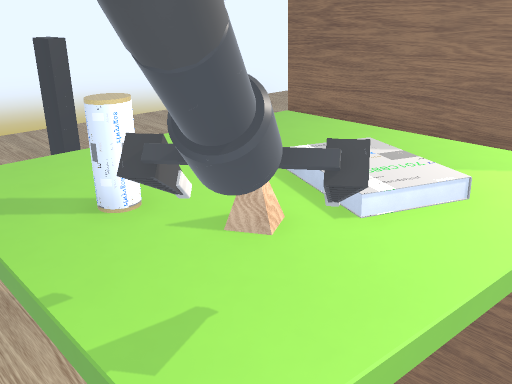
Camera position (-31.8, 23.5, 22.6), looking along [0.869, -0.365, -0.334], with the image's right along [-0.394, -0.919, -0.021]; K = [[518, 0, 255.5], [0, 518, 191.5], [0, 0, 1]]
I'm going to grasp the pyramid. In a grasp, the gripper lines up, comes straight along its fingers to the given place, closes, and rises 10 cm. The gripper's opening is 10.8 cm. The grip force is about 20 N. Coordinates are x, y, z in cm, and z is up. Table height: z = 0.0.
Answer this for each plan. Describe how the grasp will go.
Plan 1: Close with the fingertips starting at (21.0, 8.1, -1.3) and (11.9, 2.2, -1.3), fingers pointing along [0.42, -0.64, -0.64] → A finger hits the table on the way in.
